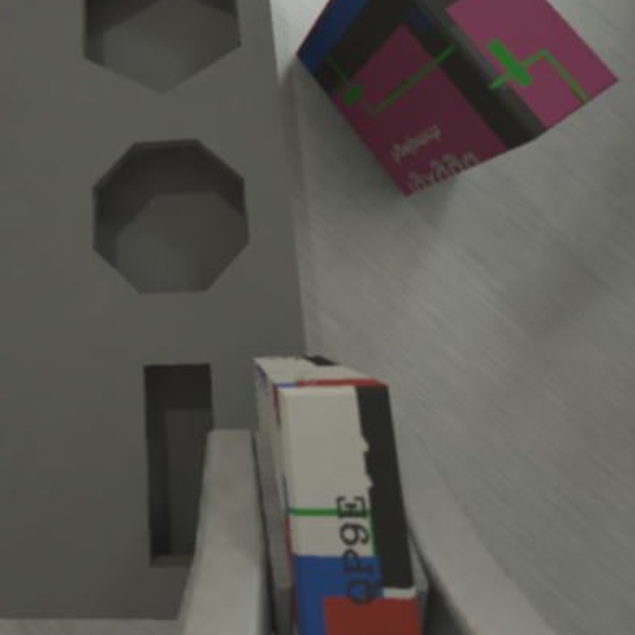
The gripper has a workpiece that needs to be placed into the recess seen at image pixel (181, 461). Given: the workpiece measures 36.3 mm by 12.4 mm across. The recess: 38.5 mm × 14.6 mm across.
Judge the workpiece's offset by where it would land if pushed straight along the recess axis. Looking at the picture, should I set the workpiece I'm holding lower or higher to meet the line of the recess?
lower
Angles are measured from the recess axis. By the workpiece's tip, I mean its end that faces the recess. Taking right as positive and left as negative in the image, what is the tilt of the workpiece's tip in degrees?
2°
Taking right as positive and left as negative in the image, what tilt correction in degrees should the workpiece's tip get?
-2°
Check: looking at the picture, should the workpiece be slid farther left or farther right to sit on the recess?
Farther left
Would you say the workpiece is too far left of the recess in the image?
No
